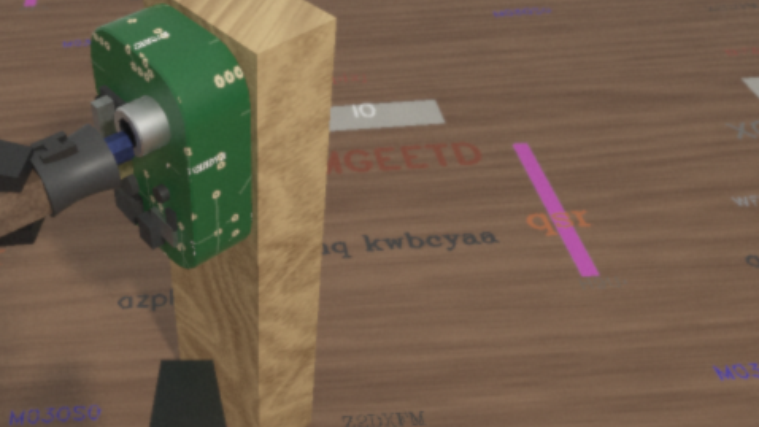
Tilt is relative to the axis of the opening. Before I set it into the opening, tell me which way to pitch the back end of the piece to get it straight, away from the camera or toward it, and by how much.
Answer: Toward the camera by 6°

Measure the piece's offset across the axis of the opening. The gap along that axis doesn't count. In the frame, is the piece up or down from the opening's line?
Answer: It's down from the line in the frame.

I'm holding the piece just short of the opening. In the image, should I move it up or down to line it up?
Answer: up

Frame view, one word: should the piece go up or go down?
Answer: up
